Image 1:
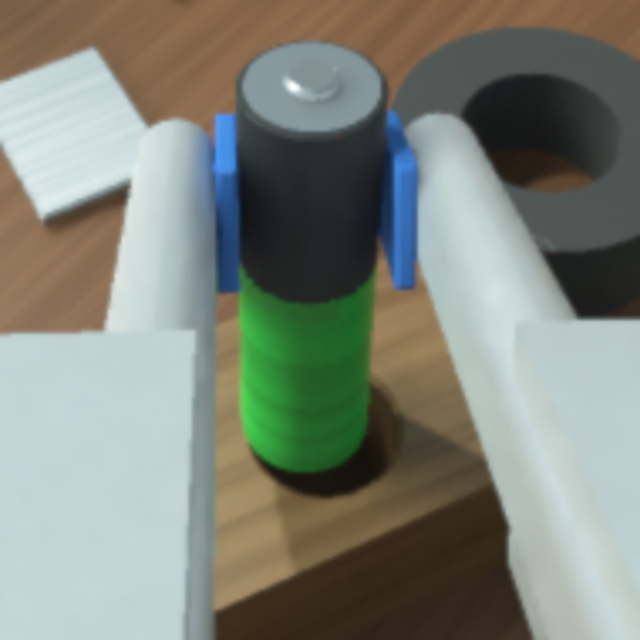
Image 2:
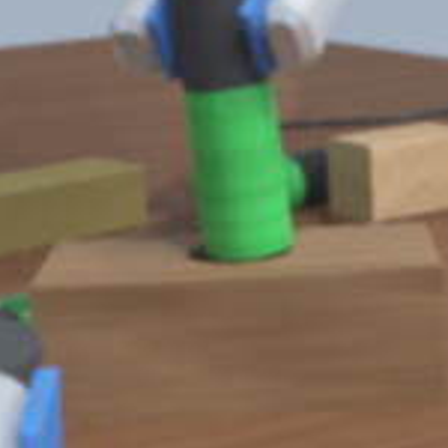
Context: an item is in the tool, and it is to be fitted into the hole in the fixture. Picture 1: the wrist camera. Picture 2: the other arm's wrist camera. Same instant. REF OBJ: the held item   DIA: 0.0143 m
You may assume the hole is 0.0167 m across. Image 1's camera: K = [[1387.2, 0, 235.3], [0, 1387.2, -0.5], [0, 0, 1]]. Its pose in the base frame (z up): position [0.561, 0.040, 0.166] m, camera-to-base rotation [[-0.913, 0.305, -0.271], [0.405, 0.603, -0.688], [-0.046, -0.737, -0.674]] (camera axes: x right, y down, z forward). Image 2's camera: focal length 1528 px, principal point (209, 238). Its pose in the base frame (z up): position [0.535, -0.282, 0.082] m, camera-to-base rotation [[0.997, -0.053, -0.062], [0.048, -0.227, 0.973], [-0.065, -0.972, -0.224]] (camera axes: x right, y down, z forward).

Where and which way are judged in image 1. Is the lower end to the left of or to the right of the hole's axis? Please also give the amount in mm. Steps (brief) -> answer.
Lower end at (304, 419), hole at (324, 426)
Gap along the axis ≈ 0.8 mm
Pushed straight in, it lands at (304, 423)
Its miss has a component of 20.7 px to the left
Scale that way ≈ 8.72 px/mm
Offset = 20.7 / 8.72 = 2.4 mm
Final answer: 2.4 mm left

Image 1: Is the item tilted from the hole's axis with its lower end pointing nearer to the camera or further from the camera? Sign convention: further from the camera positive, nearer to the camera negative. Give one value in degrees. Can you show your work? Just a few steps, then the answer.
If it were straight, the item would be seen about 31° from end-on
It's seen about 37° from end-on
Its tail end leans 37 - 31 = 6° further from the camera, so its lower end points nearer to the camera
Final answer: -6

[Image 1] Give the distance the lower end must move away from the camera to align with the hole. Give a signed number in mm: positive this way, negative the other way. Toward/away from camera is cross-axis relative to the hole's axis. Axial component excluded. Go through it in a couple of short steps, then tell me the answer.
Image 1: lower end at (304, 419), hole at (324, 426)
Image 2: lower end at (249, 246), hole at (238, 250)
Let g be the gap along the axis, d the offset away from image 1's camera, and s the offset to the right in image 1
s ≈ -2.4 mm
In image 1 it looks 0.7 mm out along the axis: 0.51 g + 0.86 d + 0.01 s = 0.7
In image 2 it looks 0.5 mm out along the axis: 0.97 g - 0.21 d + 0.11 s = 0.5
Solving: g = 0.9 mm, d = 0.3 mm
Final answer: -0.3

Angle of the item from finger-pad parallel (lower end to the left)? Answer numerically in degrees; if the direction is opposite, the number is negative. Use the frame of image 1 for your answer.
0

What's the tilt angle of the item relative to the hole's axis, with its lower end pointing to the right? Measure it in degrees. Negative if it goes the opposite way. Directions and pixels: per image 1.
-2
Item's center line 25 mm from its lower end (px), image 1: (307, 269)
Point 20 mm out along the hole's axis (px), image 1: (324, 325)
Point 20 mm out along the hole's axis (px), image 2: (230, 131)
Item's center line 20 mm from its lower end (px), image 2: (233, 129)
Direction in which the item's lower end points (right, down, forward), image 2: [0.14, 0.95, 0.30]
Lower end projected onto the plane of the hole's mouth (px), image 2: (249, 251)
